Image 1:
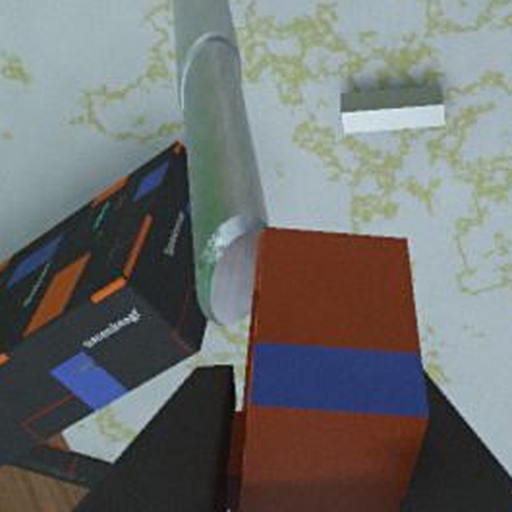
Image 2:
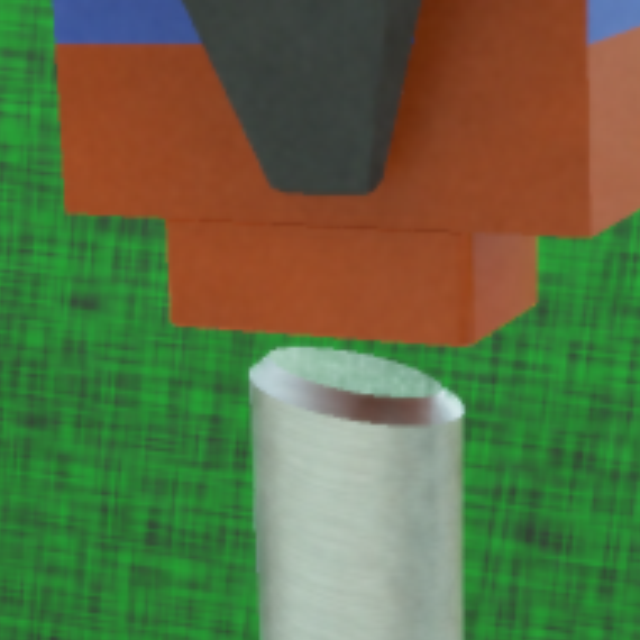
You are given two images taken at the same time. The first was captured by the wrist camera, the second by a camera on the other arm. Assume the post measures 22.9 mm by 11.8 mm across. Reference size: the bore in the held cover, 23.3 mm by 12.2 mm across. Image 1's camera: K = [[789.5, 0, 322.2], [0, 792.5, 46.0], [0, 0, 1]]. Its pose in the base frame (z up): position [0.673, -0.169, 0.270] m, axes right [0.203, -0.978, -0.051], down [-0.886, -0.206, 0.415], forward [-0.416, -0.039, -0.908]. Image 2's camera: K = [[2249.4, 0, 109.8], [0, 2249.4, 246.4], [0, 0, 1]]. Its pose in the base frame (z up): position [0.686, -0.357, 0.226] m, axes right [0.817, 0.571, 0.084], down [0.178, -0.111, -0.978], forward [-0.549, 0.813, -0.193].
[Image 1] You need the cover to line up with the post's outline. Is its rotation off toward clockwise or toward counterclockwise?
It's off toward counterclockwise.
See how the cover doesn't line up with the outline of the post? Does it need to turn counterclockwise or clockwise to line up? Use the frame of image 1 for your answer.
clockwise
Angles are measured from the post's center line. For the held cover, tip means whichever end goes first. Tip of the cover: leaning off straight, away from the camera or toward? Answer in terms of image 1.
Toward
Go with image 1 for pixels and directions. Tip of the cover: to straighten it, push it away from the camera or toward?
Away
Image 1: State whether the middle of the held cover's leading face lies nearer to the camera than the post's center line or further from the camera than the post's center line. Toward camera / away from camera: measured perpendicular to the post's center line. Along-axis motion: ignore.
nearer
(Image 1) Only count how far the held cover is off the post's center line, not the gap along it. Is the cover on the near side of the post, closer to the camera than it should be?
Yes
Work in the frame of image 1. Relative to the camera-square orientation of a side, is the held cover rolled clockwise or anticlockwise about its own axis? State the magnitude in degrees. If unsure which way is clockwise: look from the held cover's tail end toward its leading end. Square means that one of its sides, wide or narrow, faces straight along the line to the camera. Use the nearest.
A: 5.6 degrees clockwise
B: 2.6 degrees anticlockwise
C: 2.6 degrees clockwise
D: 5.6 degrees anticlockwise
A
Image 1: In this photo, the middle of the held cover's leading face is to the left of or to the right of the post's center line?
right
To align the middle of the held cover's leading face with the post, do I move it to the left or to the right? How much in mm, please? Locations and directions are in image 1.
left, 11 mm
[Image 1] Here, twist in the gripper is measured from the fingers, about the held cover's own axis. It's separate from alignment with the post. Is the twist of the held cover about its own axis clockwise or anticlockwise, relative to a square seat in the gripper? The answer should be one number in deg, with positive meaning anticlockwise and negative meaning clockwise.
-6.4
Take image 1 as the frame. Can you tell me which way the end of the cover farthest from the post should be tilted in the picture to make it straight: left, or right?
Right
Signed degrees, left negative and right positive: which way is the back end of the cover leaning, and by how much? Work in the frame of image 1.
-11.4°
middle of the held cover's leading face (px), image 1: x=314, y=307
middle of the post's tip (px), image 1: x=236, y=280
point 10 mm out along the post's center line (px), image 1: x=243, y=330
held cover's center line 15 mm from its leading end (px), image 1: x=313, y=403
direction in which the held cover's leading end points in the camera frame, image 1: [0.00, -0.53, 0.85]
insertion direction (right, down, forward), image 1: [-0.19, -0.45, 0.87]
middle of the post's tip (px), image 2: x=353, y=371
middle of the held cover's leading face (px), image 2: x=354, y=314
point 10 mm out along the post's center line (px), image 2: x=351, y=276
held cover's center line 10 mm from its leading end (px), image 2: x=350, y=205
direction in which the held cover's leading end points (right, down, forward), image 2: [0.05, 0.98, 0.19]
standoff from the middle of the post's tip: 11 mm
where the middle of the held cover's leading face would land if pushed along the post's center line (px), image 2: x=356, y=423
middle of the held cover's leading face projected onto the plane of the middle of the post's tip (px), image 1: x=301, y=254
